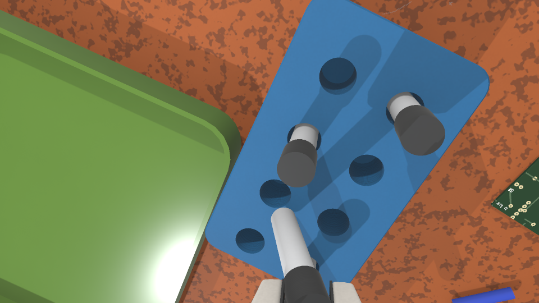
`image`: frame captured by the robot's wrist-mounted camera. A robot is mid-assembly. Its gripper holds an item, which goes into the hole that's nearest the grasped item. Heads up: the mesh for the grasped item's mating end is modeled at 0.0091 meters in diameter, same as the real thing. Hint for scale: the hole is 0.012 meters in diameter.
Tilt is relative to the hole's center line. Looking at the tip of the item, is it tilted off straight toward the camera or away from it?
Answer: Away

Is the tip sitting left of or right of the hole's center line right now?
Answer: Right

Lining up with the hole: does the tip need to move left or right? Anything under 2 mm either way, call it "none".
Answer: Left

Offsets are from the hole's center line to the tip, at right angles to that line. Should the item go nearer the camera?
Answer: Yes

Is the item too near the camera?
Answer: No

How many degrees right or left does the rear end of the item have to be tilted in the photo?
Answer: 16° left.

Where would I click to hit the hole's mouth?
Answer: [275, 193]

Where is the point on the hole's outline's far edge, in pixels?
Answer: [271, 207]

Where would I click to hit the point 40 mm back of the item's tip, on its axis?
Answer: [305, 290]

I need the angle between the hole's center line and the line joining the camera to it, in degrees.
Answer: 29°

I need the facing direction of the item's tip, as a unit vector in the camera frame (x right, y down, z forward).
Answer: [-0.13, -0.33, 0.94]

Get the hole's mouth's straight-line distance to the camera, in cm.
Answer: 13.8 cm

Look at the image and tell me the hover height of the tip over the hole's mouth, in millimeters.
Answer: 4.2 mm

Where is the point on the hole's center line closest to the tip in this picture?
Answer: [273, 199]
